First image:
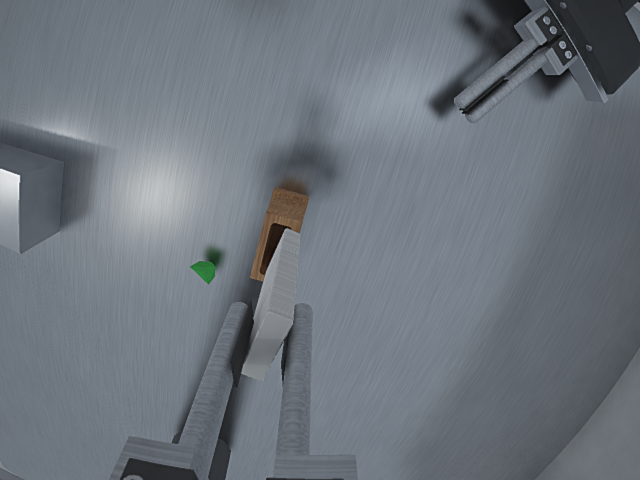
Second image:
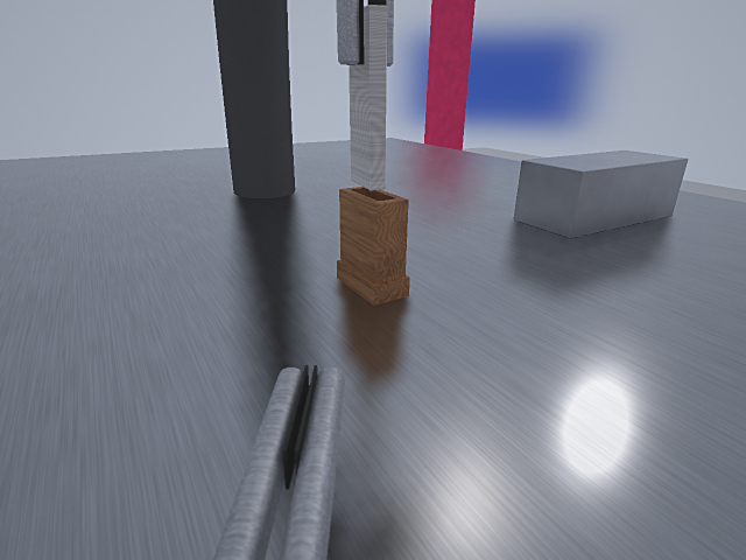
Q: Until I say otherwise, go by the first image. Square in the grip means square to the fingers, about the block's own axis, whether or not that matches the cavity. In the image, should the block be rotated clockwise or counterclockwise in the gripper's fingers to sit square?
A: counterclockwise

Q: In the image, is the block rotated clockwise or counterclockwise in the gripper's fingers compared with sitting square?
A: clockwise

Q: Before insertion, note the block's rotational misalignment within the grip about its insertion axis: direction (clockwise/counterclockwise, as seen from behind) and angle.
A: Clockwise, 25°

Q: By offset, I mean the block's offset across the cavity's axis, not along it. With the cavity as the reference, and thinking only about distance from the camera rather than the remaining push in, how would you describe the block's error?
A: Closer to the camera than the target

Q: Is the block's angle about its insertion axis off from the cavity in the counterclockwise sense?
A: No.

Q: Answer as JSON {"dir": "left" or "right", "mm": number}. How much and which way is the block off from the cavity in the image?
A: {"dir": "right", "mm": 4.9}

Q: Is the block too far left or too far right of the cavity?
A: right
